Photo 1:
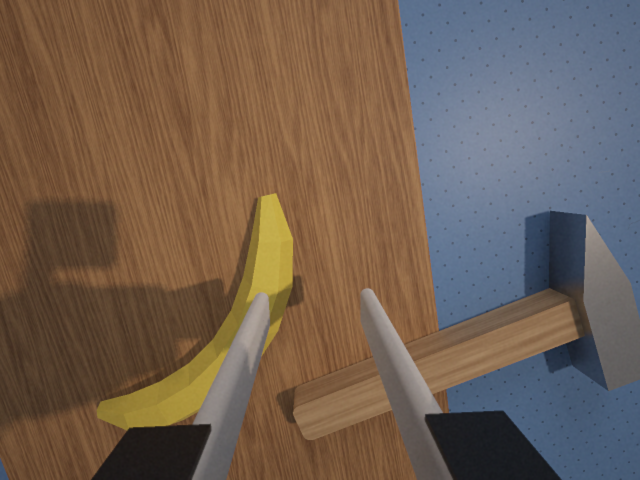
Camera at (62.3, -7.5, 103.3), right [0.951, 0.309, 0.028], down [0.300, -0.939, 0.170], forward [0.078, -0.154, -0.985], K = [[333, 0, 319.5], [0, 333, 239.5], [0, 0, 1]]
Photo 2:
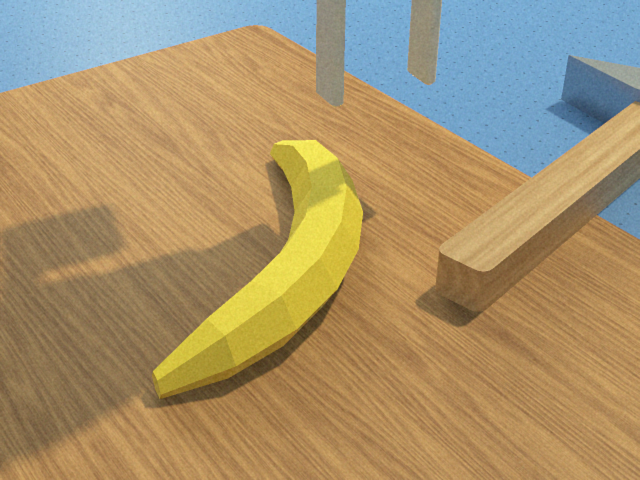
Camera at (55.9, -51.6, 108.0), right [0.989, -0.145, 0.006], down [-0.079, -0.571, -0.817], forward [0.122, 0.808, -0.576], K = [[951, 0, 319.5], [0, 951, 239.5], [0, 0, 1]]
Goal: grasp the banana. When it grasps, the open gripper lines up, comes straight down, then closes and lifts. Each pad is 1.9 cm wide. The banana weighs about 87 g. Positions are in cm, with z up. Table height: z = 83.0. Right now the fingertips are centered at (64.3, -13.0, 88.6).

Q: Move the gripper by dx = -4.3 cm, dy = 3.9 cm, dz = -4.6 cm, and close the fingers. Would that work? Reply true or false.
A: false
